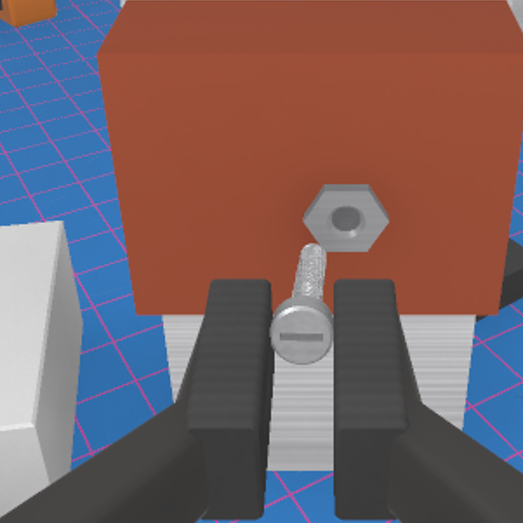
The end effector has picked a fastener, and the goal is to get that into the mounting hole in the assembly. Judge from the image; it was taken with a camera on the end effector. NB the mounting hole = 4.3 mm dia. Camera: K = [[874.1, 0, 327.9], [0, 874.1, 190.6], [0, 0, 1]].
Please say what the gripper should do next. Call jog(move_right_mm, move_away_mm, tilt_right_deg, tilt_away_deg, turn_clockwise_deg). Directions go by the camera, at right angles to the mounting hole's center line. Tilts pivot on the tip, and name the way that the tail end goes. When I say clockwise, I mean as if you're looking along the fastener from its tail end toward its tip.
jog(4.9, -5.6, 2, 17, 0)
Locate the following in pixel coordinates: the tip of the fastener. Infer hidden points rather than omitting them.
[313, 255]
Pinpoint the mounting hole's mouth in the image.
[346, 222]
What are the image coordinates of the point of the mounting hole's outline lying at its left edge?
[331, 222]
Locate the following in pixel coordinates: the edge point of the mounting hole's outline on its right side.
[360, 222]
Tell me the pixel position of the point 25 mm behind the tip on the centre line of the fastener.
[303, 324]
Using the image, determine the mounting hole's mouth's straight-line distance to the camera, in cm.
12.8 cm
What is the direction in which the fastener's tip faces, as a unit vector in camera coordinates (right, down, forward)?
[0.03, -0.27, 0.96]
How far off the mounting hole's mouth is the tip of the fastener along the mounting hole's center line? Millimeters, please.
1 mm
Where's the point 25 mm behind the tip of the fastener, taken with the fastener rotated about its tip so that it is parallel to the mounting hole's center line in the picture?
[310, 374]
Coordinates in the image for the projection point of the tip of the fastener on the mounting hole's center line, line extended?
[346, 224]
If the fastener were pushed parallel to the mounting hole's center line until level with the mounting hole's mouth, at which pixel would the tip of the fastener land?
[313, 253]
